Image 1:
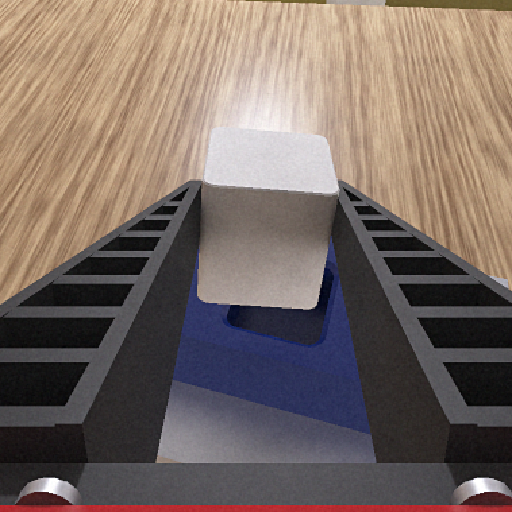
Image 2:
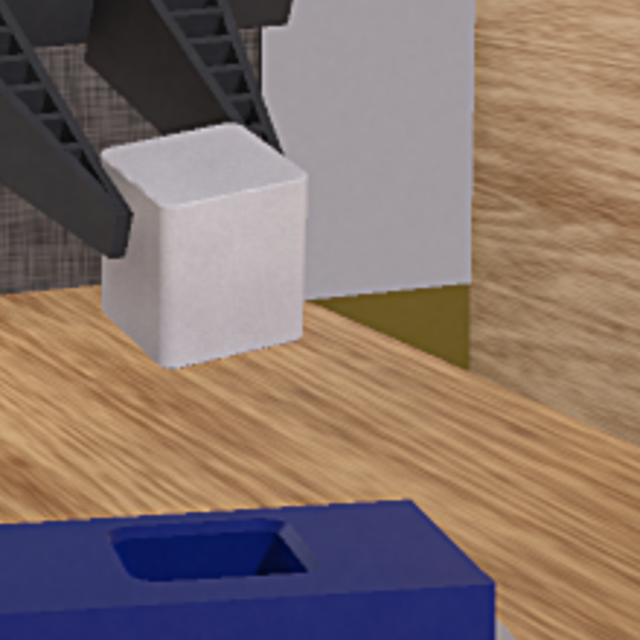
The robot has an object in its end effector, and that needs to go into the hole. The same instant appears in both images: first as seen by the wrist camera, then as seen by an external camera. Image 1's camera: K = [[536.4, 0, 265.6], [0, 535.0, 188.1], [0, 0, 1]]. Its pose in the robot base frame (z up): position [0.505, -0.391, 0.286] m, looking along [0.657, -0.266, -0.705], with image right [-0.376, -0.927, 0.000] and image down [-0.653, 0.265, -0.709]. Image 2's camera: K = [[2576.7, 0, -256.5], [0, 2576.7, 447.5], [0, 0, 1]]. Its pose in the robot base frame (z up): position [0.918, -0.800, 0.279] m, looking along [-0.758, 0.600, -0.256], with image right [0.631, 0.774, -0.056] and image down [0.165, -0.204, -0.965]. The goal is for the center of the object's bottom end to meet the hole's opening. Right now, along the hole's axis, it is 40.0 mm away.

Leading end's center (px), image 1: [257, 267]
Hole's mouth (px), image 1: [282, 292]
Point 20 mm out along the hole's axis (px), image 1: [283, 257]
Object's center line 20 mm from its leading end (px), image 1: [264, 206]
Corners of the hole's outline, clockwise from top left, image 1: [251, 247], [336, 266], [318, 344], [223, 320]
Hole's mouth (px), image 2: [211, 548]
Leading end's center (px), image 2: [200, 323]
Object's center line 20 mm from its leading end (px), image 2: [201, 230]
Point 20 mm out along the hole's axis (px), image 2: [210, 448]
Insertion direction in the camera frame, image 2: [0.06, 0.96, 0.26]
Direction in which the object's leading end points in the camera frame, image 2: [0.08, 0.87, 0.49]
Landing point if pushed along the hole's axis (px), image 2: [202, 518]
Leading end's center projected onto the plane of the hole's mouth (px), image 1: [259, 341]
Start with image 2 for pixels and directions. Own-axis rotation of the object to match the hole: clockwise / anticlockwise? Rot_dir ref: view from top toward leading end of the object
Clockwise
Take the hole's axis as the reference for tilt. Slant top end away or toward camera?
away
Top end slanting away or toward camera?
toward
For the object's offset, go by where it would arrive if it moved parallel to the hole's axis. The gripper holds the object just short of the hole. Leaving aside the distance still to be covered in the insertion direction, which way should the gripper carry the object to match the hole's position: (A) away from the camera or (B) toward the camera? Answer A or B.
B
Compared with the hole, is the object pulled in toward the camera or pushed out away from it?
Pushed out
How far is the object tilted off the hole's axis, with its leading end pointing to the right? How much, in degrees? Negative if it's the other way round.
-1
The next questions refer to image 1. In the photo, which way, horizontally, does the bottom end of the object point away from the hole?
Left
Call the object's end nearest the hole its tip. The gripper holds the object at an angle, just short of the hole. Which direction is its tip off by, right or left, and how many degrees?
Left, 5 degrees
